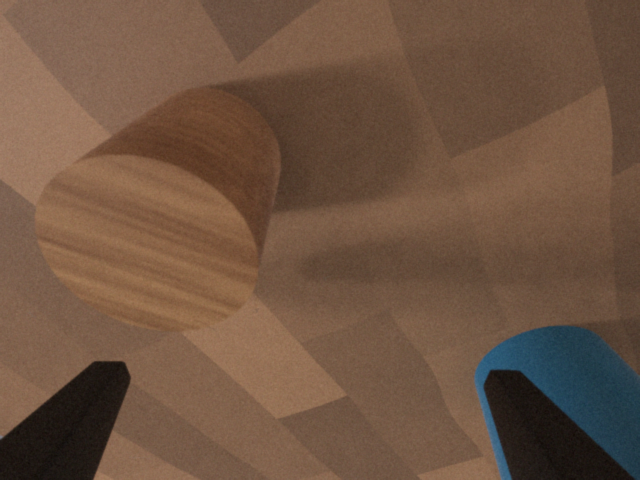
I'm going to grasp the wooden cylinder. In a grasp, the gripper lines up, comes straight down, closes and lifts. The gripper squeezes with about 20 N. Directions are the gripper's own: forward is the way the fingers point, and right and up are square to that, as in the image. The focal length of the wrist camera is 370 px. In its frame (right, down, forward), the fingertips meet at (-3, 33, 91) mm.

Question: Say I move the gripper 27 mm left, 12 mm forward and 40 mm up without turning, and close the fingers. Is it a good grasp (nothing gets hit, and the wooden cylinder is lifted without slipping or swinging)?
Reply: Yes.

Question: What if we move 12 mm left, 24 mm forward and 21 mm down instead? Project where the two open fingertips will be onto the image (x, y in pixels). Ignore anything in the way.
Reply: (137, 349) and (404, 355)

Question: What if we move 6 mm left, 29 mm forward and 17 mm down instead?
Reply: (161, 327) and (423, 333)
